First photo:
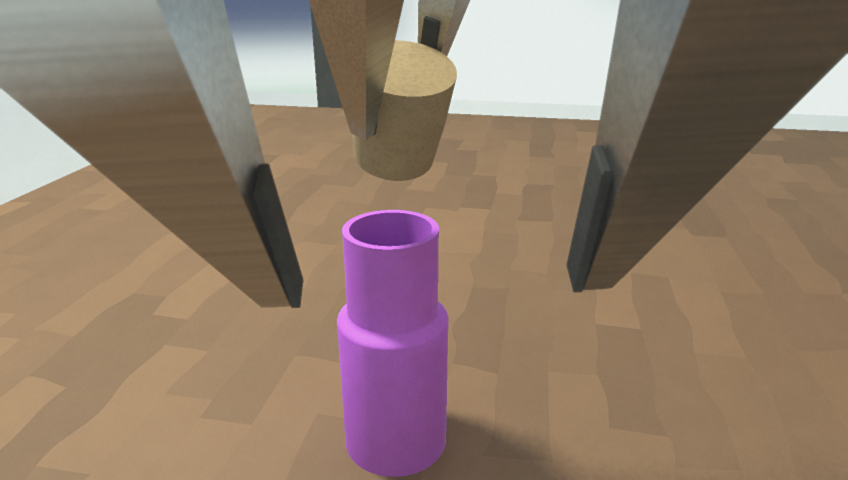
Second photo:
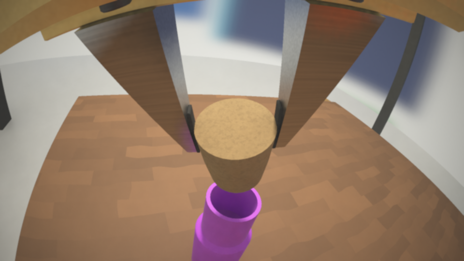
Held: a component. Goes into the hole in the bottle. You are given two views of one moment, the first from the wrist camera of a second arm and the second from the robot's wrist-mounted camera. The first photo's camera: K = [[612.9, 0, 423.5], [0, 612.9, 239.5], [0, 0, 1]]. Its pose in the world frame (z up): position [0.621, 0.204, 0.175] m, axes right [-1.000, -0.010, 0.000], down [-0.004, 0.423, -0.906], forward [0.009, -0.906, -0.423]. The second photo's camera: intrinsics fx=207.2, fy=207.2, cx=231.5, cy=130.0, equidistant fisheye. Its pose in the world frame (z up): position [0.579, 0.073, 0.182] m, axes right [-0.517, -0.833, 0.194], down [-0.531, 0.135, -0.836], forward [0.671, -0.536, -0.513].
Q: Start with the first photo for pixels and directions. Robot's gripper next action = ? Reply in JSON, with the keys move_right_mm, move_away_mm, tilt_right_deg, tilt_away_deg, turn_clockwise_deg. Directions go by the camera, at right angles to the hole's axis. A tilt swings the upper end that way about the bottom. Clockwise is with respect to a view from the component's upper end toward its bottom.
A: {"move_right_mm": -1.5, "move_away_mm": 6.6, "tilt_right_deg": -6, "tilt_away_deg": 21, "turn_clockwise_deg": 0}
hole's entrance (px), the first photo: (390, 228)
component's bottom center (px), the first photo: (393, 155)
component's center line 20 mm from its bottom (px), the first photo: (400, 98)
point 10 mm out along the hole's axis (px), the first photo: (390, 200)
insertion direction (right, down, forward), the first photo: [0.00, 0.91, 0.42]
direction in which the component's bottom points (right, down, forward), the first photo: [-0.13, 0.70, 0.70]
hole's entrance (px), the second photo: (234, 198)
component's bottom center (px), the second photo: (236, 169)
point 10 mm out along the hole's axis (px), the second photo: (238, 187)
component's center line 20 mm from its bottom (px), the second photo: (235, 142)
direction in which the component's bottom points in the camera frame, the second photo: [0.04, 0.66, 0.75]
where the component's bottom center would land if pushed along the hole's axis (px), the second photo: (226, 204)
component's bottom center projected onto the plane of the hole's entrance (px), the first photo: (395, 236)
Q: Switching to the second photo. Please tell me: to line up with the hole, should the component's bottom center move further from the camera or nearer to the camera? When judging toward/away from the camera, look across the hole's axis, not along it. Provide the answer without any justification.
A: further
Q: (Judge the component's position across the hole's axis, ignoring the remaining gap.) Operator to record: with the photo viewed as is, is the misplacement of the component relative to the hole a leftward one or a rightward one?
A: Leftward
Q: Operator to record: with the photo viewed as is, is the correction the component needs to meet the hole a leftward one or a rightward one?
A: Rightward
